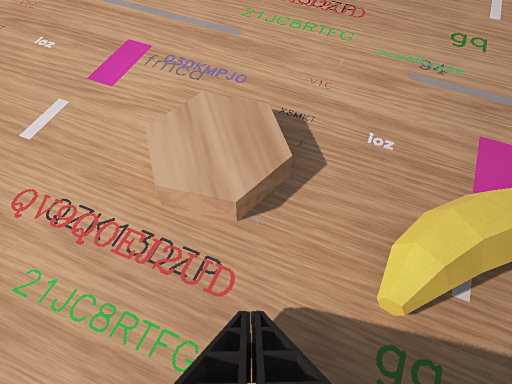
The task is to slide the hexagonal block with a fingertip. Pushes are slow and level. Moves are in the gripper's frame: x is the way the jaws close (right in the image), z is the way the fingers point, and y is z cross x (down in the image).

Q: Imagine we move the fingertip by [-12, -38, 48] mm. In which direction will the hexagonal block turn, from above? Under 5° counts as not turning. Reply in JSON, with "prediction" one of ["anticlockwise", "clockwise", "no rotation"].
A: {"prediction": "no rotation"}
